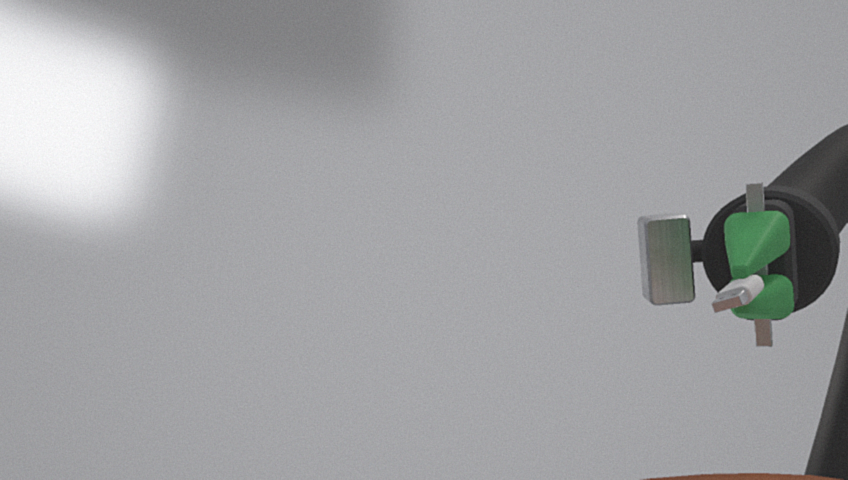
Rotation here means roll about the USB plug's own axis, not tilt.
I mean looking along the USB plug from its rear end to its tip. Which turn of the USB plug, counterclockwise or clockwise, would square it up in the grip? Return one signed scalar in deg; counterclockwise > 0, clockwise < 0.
+17

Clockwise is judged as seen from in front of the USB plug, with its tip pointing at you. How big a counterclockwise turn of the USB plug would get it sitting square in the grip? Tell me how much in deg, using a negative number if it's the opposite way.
-17
